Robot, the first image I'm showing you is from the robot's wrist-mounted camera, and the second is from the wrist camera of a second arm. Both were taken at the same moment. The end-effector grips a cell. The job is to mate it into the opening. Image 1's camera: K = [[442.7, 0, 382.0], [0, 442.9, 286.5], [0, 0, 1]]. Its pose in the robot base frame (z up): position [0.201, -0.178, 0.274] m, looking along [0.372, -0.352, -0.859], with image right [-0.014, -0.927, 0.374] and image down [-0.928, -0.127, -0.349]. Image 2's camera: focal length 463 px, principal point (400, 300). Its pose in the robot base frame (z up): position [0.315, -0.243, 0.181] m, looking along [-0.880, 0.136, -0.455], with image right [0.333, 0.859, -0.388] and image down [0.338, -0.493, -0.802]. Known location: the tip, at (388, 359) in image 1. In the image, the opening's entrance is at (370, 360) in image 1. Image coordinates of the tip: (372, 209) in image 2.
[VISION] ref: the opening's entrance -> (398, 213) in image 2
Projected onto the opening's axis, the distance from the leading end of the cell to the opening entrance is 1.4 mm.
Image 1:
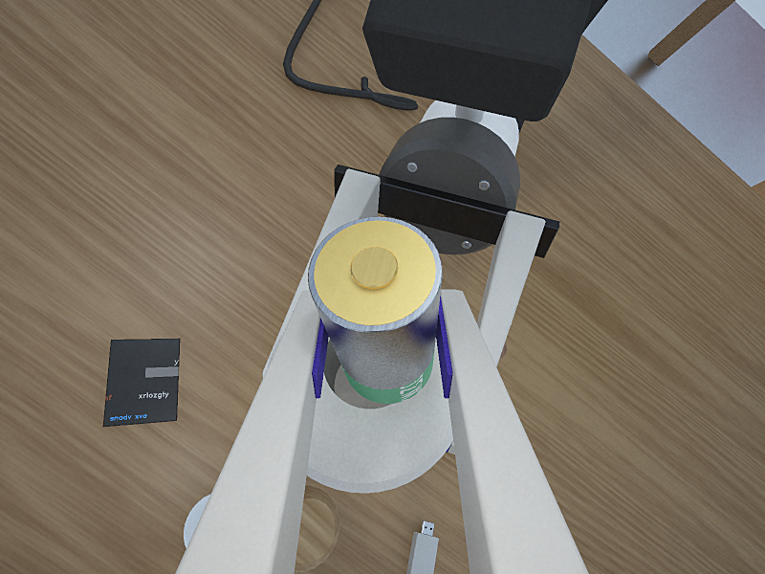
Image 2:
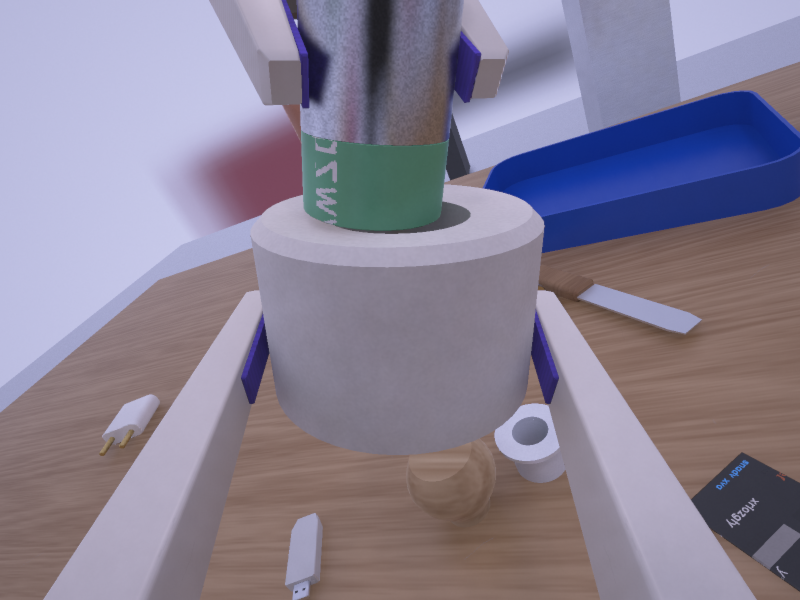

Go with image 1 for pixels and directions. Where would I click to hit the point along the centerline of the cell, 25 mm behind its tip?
(382, 323)
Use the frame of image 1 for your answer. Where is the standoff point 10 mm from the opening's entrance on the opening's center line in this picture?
(369, 350)
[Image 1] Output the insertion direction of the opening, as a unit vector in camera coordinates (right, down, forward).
[0.00, 0.41, 0.91]
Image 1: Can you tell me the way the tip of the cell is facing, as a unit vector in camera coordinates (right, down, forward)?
[0.06, 0.49, 0.87]
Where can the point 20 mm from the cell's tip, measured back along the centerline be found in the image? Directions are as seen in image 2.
(377, 95)
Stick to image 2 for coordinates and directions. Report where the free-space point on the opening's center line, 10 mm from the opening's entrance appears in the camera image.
(397, 160)
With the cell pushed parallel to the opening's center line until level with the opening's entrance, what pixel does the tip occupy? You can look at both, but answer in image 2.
(373, 216)
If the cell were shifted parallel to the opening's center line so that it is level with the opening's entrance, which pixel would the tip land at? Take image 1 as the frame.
(388, 360)
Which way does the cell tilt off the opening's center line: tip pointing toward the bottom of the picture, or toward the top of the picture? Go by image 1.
Down
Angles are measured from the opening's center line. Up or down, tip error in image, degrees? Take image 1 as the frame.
Down 4.9°
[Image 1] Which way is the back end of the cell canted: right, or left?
It's canted left.
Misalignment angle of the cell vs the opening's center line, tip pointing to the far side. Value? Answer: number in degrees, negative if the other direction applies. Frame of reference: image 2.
3.6
